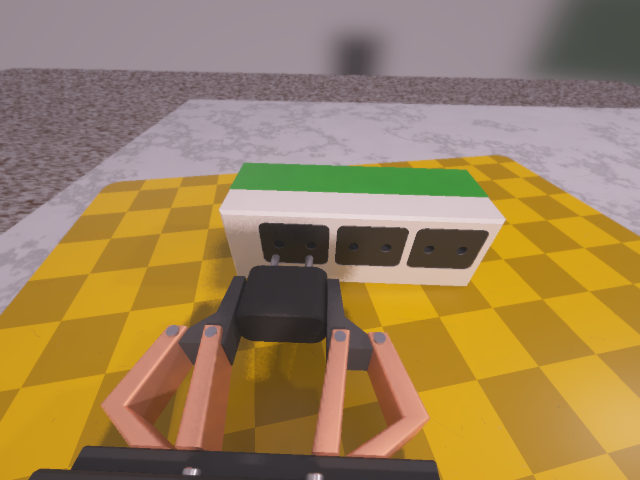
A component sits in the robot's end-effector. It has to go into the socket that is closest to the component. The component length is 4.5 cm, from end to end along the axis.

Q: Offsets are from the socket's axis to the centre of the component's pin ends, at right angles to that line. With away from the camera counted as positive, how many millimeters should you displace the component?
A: -1.4 mm

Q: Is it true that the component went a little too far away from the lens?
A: Yes

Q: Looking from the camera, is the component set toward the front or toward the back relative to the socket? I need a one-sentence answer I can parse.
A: It is set toward the back.
